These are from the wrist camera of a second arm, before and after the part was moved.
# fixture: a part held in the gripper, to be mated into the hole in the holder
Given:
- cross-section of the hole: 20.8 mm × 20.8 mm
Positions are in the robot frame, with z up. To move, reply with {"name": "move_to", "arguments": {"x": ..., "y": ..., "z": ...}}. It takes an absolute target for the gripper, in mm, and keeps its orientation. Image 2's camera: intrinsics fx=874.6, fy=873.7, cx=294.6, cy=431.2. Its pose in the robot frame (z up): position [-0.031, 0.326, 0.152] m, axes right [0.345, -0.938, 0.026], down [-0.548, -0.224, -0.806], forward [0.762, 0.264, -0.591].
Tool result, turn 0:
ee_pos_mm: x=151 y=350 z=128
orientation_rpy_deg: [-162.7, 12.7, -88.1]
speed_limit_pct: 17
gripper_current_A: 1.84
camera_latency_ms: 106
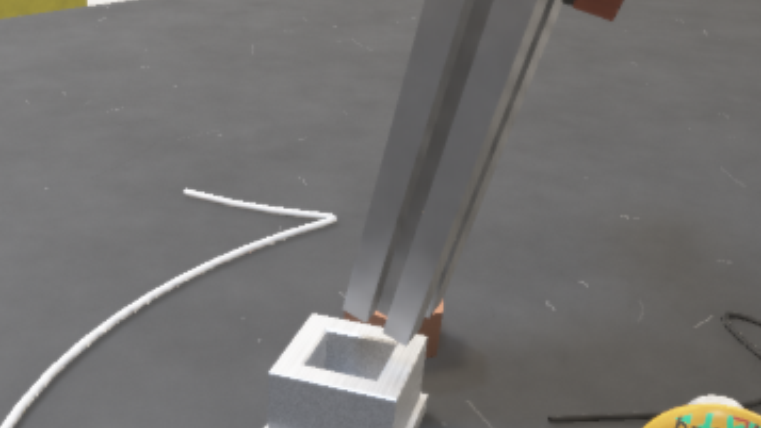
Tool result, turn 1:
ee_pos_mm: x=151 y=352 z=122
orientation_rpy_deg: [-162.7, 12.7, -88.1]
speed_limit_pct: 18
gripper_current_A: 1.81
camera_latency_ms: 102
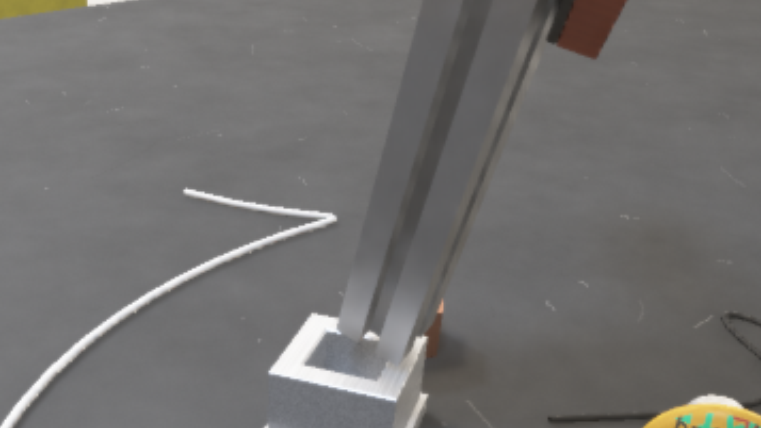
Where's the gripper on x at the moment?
151 mm
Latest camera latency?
102 ms
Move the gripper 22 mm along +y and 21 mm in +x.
{"name": "move_to", "arguments": {"x": 172, "y": 374, "z": 122}}
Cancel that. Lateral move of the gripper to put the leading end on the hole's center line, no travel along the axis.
{"name": "move_to", "arguments": {"x": 145, "y": 359, "z": 122}}
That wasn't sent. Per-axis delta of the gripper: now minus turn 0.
x=0 y=2 z=-6
